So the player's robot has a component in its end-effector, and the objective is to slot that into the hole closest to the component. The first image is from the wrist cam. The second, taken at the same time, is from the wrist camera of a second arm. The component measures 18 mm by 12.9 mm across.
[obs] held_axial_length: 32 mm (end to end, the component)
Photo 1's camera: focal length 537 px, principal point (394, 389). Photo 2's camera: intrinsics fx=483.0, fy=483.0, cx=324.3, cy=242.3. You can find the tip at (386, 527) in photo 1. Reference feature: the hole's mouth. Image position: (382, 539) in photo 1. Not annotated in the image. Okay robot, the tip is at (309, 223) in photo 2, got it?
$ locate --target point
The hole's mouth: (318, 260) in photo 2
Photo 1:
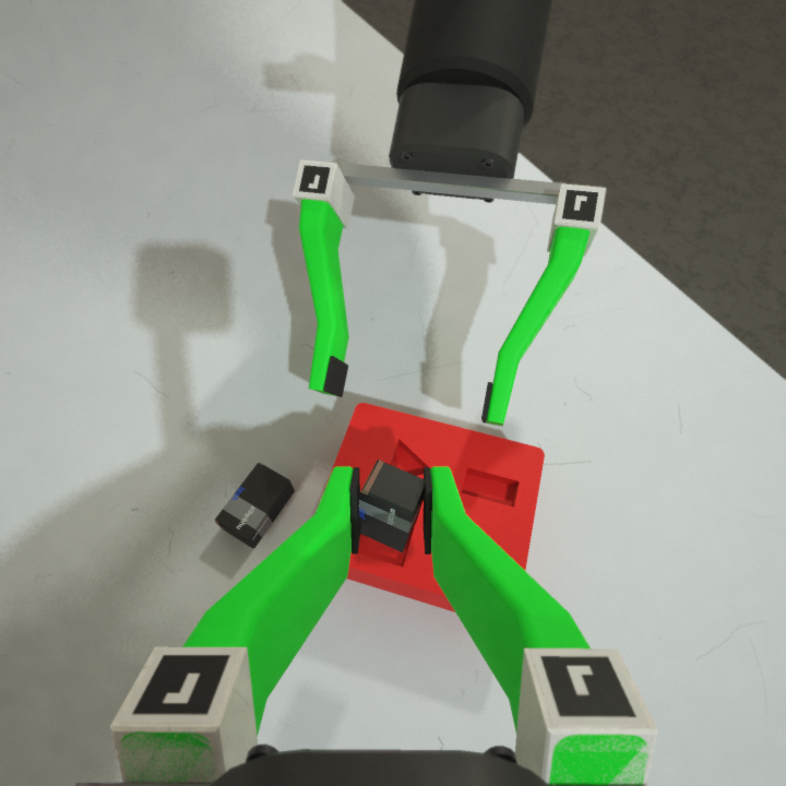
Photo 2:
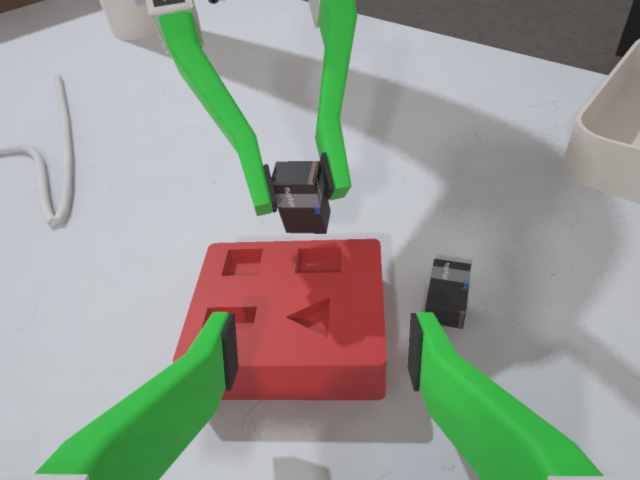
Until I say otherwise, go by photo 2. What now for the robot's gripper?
Tilt the component's back end 5° right and 8° away from the camera, pivoting on its tip. Turn it 7° counterclockwise, as seen from its back end. Move the component 2.1 mm right and 1.5 mm toward the camera. Then slide it straight in.

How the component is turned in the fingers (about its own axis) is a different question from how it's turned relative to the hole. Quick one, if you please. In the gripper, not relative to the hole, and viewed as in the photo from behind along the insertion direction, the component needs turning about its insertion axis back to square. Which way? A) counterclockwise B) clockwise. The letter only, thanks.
A

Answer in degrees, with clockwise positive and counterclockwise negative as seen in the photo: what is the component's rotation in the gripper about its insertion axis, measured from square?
+23°

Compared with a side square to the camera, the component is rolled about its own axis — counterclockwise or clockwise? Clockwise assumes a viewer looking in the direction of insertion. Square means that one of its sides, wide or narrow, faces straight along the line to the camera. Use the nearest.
Clockwise
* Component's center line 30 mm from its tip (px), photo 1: (395, 487)
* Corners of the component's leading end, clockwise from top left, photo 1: (372, 504), (413, 523), (401, 551), (358, 531)
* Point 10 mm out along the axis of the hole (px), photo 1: (382, 531)
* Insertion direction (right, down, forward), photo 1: [0.01, 0.51, 0.86]
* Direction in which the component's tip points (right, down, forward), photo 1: [-0.10, 0.61, 0.79]
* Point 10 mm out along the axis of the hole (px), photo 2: (316, 244)
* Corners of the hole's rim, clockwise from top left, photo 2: (297, 248), (341, 247), (340, 272), (294, 273)
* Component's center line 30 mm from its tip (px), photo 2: (295, 174)
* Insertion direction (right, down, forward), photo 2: [0.08, 0.72, 0.69]
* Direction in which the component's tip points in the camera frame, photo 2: [0.16, 0.61, 0.78]
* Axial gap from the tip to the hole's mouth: 22.3 mm
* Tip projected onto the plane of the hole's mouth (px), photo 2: (313, 258)
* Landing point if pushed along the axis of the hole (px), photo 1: (387, 543)
